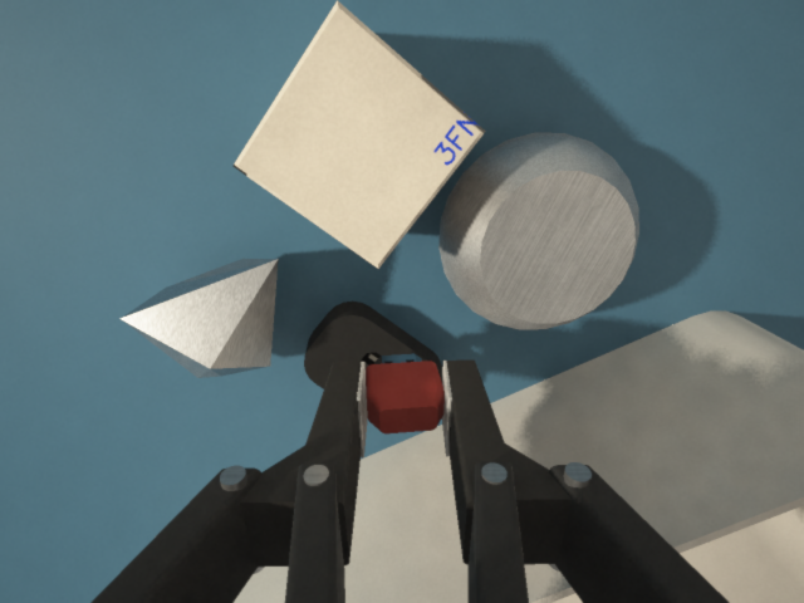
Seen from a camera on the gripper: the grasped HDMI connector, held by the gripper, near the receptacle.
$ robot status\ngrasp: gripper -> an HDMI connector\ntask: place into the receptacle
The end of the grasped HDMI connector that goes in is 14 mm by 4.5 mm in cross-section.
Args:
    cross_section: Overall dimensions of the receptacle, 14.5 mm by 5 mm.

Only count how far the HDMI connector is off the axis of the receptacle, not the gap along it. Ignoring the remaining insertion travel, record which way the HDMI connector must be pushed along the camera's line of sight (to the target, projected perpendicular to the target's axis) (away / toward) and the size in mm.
Away, 5.9 mm
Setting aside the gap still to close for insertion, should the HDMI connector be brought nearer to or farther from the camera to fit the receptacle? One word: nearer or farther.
farther
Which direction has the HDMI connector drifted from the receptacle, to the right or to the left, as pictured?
It has drifted to the right.
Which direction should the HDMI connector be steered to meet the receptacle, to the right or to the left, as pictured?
It should be steered to the left.
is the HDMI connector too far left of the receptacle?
no
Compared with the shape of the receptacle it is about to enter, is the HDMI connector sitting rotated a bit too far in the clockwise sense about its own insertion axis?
No
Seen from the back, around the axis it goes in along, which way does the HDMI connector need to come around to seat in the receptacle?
Clockwise
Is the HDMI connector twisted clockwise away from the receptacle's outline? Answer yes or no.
No
